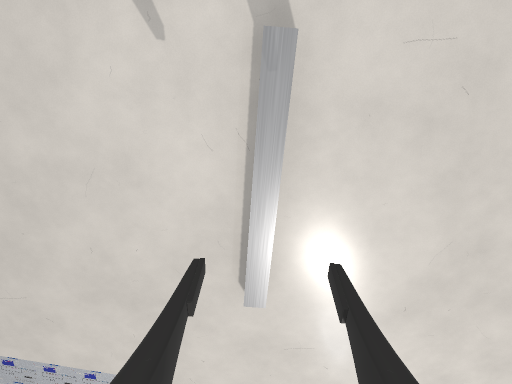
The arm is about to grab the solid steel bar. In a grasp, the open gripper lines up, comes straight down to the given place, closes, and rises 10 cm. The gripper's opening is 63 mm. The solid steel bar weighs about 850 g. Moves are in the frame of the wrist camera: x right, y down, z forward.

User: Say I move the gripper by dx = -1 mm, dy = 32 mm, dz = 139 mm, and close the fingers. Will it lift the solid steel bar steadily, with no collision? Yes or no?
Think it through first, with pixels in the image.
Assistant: Open fingertips: (228, 261) and (292, 264)
Their height above the table: 7 mm
Way in: clear.
The fingers overlap it by 12 mm from their tips.
Width at the pads: 22 mm
Once gripped, the pads press on it head-on.
Weight: about 850 g
Center of mass: (264, 193), 78 mm horizontally from the middle of where it's gripped
That's more twist than the pads can resist.
Answer: No
